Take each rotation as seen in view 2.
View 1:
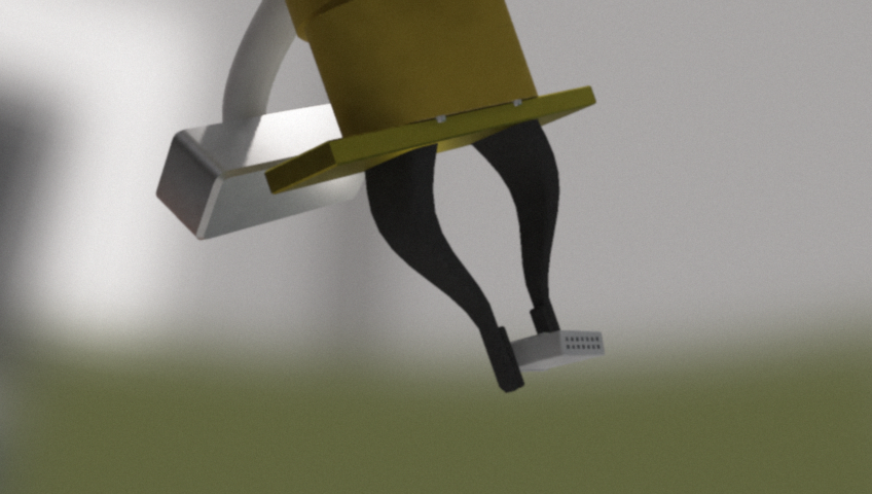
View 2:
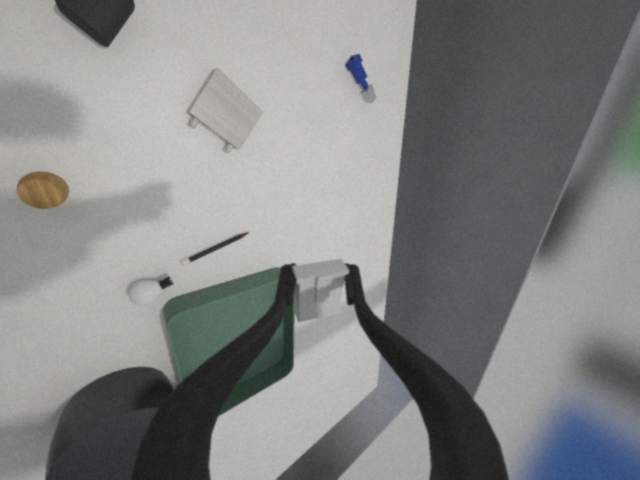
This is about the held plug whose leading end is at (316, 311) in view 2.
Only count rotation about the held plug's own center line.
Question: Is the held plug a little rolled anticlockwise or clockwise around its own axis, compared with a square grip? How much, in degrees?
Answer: Anticlockwise, 18°
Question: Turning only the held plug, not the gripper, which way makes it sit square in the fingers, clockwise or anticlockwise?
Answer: Clockwise
